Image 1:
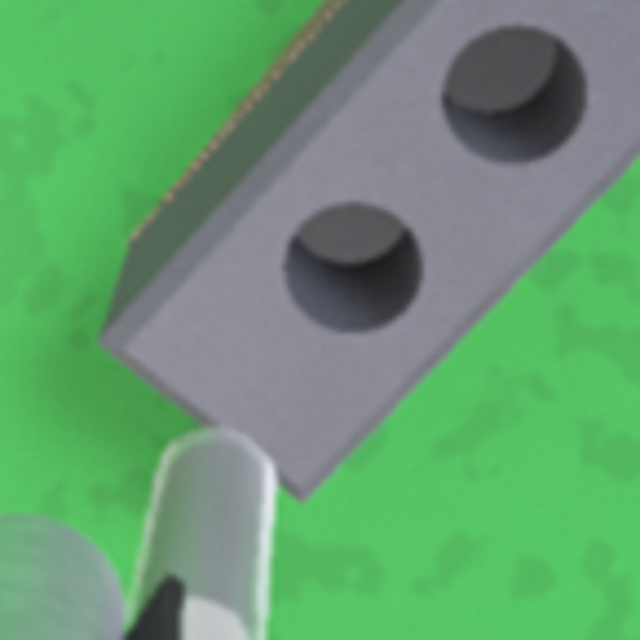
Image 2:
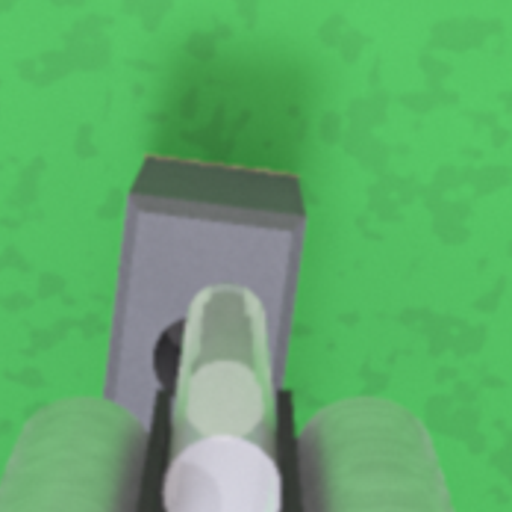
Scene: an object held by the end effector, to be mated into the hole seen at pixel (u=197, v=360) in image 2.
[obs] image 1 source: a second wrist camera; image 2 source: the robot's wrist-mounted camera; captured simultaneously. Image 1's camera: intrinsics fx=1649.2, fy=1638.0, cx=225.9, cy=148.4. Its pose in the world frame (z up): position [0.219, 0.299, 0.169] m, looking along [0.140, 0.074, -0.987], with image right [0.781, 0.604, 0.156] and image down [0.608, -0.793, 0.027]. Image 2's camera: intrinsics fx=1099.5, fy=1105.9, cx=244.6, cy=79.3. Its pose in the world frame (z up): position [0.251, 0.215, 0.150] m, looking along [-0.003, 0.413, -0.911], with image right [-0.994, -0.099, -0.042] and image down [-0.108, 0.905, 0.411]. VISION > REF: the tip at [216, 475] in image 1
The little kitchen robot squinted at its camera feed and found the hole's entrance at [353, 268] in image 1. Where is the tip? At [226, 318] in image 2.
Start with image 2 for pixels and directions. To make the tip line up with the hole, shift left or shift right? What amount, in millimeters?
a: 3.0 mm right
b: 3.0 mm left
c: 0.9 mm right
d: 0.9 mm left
b
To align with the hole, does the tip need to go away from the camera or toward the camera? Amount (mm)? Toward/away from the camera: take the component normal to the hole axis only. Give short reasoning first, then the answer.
Image 2: tip at [226, 318], hole at [197, 360]
Image 1: tip at [216, 475], hole at [353, 268]
Let g be the gap along the axis, d the offset away from image 2's camera, and s the offset to the right in image 2
s ≈ 3.0 mm
In image 2 it looks -4.7 mm out along the axis: 0.35 g + 0.94 d - 0.03 s = -4.7
In image 1 it looks 14.5 mm out along the axis: 0.34 g - 0.69 d - 0.64 s = 14.5
Solving: g = 21.8 mm, d = -13.0 mm
So: 13.0 mm away
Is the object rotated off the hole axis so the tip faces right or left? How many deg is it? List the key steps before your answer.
Tip at [226, 318]
30 mm back along its center line: [223, 433]
If it were straight, that would be at [219, 436]
The difference has a component of 3.7 px right
At about 12.06 px/mm, that's 3.7 / 12.06 = 0.3 mm
Its rear end leans asin(0.3 / 30) = 1° that way, so its tip points left
So: 1 degree left
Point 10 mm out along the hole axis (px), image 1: [356, 311]
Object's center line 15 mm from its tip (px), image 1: [201, 582]
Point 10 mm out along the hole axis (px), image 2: [193, 389]
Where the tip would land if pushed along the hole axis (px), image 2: [229, 264]
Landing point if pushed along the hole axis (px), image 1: [230, 359]
